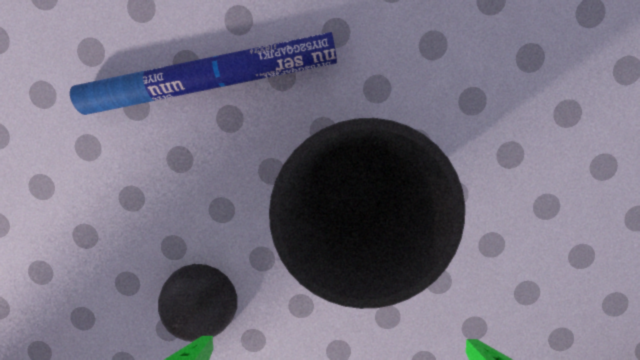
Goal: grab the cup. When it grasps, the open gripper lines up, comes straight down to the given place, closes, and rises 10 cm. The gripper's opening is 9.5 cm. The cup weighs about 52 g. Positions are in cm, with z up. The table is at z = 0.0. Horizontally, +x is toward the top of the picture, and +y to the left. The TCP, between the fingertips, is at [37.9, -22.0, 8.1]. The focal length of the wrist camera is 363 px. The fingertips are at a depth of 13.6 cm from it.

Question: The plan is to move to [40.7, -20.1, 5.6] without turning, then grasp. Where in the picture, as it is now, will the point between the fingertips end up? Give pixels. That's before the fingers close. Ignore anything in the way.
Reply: [292, 248]

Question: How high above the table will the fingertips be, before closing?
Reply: 5.6 cm

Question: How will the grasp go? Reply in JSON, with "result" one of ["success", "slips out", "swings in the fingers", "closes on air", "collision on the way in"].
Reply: {"result": "collision on the way in"}

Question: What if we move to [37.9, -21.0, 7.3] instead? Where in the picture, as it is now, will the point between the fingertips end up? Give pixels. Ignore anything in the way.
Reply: [310, 332]

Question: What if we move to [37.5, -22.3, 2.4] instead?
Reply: [340, 286]

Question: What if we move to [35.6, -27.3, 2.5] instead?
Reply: [432, 321]

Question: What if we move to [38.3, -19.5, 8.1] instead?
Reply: [270, 332]

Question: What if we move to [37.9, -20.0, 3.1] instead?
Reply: [295, 285]

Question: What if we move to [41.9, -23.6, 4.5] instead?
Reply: [371, 216]
